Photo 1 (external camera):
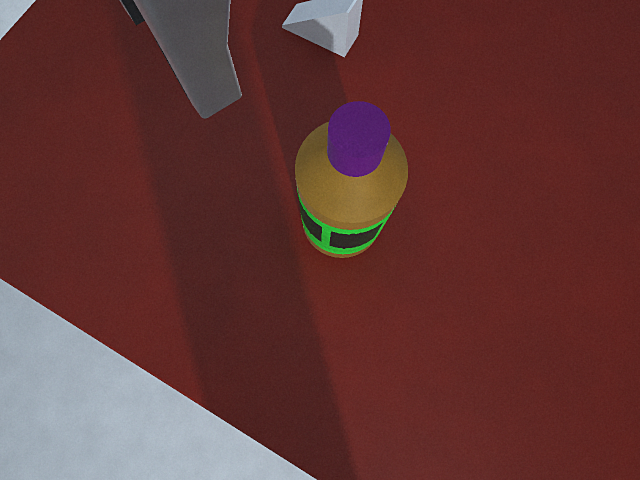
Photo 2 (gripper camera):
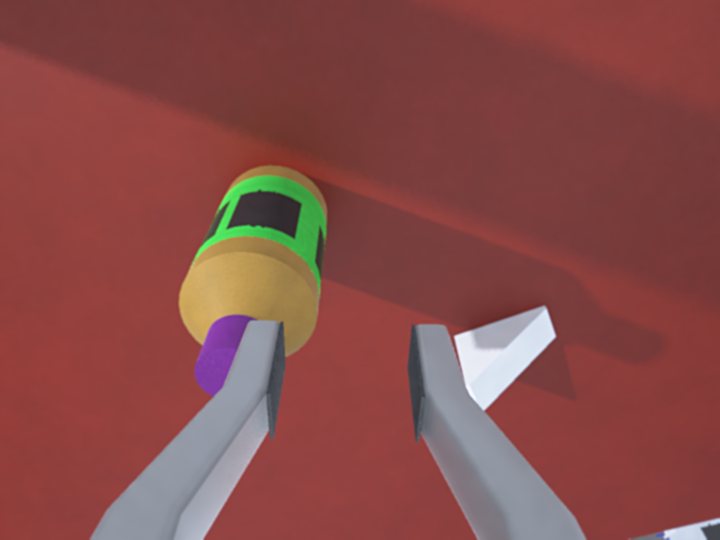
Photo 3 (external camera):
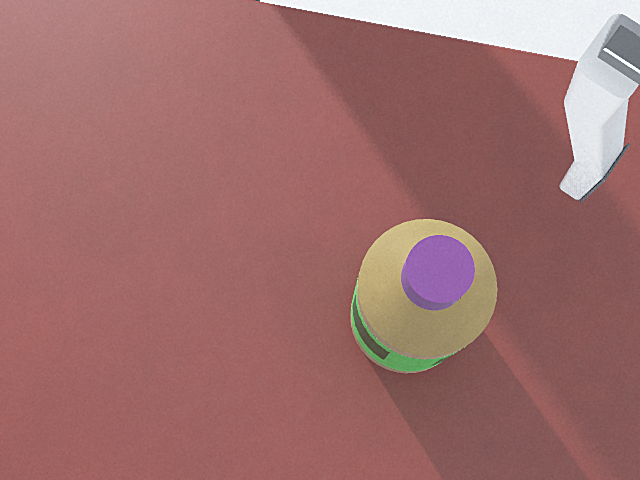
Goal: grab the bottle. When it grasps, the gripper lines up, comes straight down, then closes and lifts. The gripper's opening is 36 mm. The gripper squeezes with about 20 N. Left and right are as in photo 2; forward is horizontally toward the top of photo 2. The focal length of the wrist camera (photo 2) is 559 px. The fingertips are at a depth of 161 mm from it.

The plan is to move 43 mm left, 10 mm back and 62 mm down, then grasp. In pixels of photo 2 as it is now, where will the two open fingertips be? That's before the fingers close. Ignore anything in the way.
(193, 260) and (285, 262)

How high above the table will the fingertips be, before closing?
119 mm

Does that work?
No
